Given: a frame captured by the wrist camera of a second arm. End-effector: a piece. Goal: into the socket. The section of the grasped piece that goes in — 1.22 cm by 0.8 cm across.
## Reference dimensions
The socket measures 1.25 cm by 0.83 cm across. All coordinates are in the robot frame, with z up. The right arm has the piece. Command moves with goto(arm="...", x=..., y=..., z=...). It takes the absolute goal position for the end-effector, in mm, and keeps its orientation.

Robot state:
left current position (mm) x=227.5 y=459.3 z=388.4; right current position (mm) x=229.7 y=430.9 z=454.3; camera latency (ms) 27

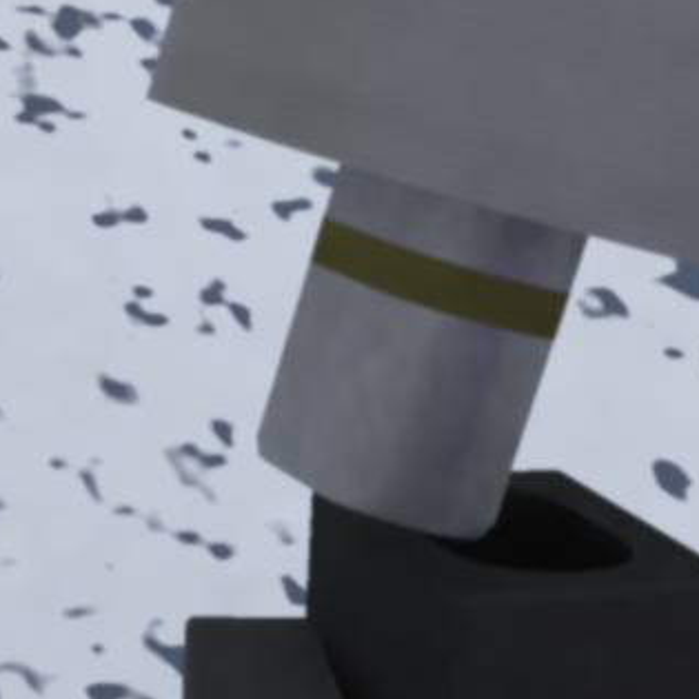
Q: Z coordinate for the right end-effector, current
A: 454.3 mm
